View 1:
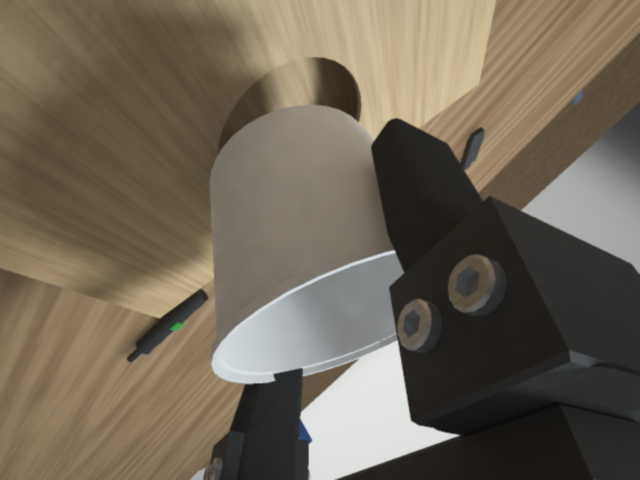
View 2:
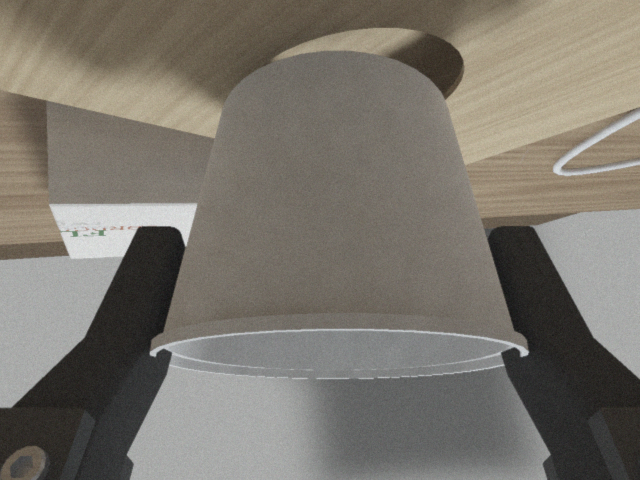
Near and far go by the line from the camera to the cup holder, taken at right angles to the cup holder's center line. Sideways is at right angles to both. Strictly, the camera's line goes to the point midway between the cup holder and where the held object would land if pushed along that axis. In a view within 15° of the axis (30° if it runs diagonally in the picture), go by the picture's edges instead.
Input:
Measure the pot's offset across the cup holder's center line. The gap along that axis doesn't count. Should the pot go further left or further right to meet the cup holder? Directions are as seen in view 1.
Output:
right

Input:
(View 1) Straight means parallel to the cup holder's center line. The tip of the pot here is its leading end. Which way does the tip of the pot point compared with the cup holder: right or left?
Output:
Right
